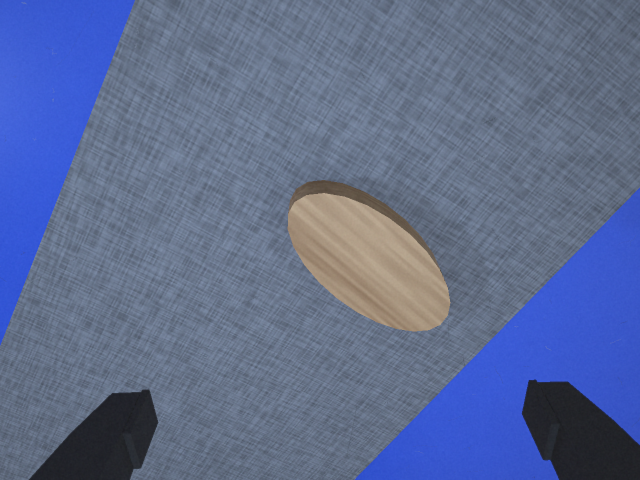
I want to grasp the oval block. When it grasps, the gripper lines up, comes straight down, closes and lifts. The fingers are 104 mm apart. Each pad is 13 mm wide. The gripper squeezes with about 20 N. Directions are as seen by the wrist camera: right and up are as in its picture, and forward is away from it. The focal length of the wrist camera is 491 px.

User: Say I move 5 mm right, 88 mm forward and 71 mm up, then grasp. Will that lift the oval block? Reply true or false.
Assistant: false

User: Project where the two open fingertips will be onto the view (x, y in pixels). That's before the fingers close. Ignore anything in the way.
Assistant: [229, 188] and [455, 180]

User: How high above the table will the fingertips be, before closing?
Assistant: 10 mm

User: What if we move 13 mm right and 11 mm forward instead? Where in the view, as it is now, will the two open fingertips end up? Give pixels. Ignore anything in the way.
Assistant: [209, 392] and [551, 384]

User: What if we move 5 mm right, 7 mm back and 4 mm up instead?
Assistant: [163, 400] and [554, 390]
